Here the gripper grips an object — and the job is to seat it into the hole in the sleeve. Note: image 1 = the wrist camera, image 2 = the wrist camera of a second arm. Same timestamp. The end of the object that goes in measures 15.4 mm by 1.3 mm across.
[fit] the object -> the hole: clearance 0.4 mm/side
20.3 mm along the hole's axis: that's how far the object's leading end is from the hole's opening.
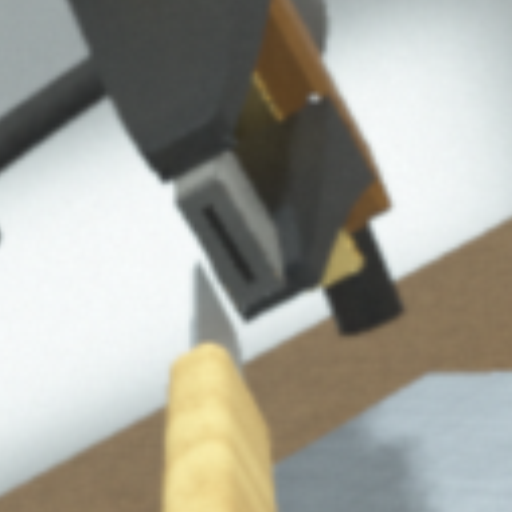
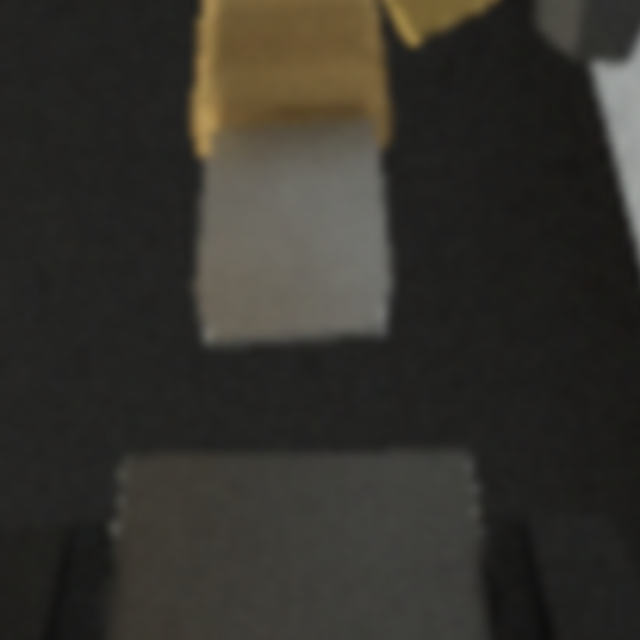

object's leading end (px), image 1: [215, 293]
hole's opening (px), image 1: [229, 245]
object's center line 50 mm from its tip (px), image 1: [219, 427]
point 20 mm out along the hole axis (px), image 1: [231, 285]
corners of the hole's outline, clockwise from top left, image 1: [200, 209], [211, 203], [257, 279], [246, 285]
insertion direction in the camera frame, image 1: [-0.02, -0.38, 0.93]
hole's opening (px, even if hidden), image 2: [297, 510]
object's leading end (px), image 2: [294, 336]
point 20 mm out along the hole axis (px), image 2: [295, 371]
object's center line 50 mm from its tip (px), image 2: [291, 92]
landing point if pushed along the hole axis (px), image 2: [295, 474]
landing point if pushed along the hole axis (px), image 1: [214, 252]
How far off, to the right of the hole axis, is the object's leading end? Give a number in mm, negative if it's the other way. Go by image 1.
-2.6
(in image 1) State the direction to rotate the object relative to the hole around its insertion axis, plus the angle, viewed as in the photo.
counterclockwise, 4°
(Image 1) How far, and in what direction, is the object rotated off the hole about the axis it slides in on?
4 degrees clockwise
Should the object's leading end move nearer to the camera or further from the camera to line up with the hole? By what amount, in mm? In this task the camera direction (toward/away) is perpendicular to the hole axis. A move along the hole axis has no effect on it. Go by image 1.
nearer, 1.2 mm
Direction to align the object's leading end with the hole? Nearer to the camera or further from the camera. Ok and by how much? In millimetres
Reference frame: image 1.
nearer, 1.2 mm
